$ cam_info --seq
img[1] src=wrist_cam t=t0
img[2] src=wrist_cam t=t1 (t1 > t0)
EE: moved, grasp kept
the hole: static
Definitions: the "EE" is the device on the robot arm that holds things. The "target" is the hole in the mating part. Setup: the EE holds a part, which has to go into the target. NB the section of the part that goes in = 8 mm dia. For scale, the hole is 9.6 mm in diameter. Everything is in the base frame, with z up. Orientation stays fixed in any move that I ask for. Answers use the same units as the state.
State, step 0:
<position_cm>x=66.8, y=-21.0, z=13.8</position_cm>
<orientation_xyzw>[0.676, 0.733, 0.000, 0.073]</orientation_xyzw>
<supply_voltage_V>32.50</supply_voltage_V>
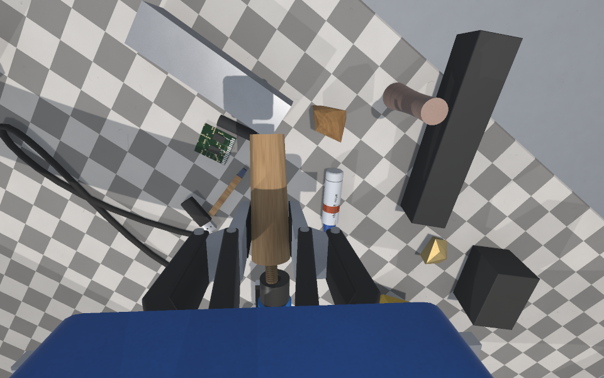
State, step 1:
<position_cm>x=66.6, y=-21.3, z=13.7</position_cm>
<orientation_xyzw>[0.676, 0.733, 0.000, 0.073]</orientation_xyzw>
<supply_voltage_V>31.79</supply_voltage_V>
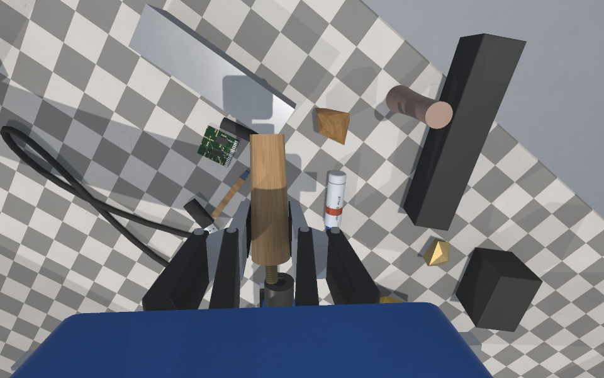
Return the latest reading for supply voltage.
31.79 V
